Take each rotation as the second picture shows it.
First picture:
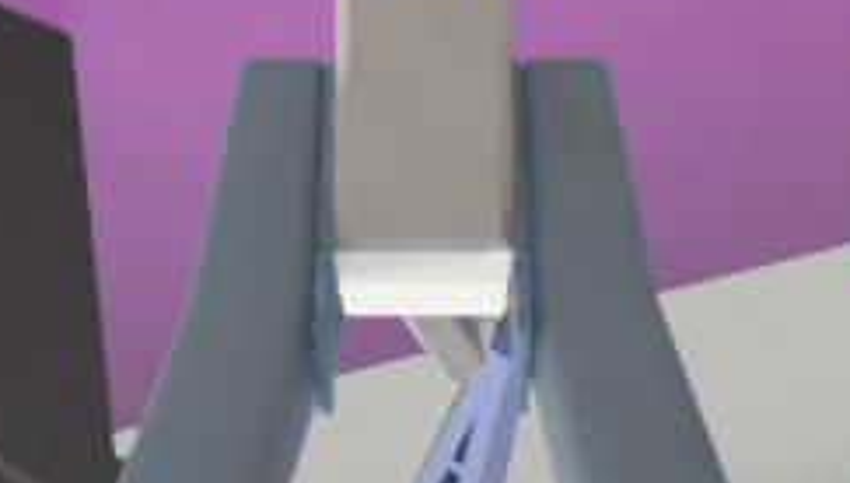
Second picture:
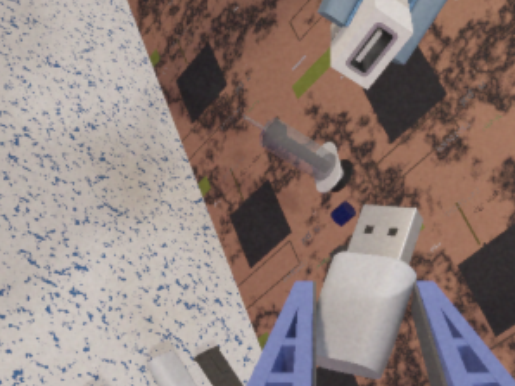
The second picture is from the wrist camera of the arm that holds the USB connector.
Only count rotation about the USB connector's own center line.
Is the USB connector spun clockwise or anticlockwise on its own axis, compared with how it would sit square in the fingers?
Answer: Anticlockwise
